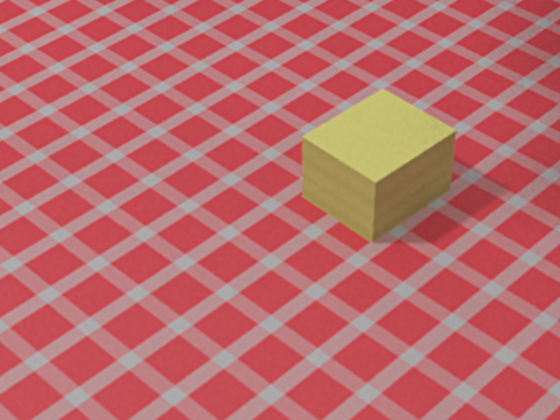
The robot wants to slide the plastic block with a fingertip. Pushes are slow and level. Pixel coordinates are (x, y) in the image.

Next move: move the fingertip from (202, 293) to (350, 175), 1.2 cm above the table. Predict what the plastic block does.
It slides along with almost no turn.
